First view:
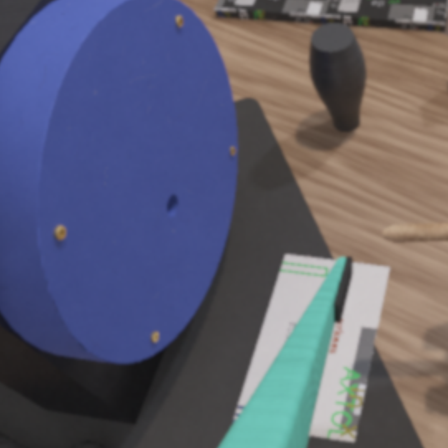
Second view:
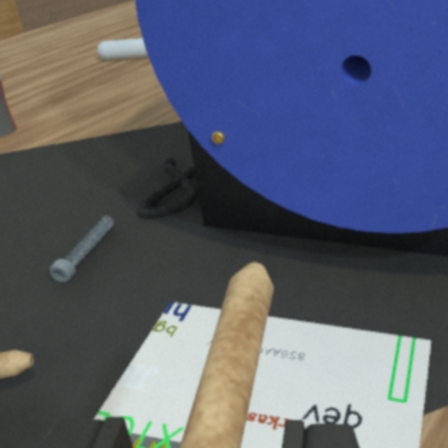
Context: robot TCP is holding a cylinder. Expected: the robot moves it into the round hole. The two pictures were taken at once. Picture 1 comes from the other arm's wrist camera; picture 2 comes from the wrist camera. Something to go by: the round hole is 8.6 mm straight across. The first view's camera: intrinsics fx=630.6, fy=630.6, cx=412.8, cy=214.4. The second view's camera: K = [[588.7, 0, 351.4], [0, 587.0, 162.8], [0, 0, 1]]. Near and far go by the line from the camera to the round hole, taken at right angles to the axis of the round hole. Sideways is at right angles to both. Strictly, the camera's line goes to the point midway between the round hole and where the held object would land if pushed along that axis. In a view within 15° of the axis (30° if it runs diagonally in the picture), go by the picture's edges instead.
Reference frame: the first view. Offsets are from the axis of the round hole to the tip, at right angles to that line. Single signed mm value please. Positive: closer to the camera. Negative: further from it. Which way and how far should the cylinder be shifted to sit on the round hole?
1.9
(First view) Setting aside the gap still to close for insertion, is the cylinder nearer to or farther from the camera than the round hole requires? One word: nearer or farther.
farther
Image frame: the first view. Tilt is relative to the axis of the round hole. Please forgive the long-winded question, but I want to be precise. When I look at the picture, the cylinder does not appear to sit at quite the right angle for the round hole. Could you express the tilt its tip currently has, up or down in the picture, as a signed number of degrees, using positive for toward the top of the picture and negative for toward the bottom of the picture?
-9°
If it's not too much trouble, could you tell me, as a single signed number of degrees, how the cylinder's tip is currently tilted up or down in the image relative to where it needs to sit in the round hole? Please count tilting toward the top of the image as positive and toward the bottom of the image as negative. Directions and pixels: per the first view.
-9°
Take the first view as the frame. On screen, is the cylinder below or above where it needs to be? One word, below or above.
below
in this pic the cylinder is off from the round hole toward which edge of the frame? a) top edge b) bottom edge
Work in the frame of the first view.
b
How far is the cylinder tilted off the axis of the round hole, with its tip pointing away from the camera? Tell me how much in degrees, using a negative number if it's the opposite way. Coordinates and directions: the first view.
-5
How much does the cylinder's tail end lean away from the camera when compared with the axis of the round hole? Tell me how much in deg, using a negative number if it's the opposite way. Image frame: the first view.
5
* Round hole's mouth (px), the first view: [172, 205]
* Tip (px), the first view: [383, 234]
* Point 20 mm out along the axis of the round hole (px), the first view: [221, 211]
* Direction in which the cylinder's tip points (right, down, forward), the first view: [-1.00, 0.04, 0.03]
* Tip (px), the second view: [255, 270]
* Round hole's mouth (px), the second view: [356, 69]
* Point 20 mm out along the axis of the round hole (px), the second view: [340, 98]
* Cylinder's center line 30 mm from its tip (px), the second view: [212, 437]
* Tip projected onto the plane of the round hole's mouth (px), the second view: [356, 77]
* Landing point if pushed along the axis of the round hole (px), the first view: [174, 208]
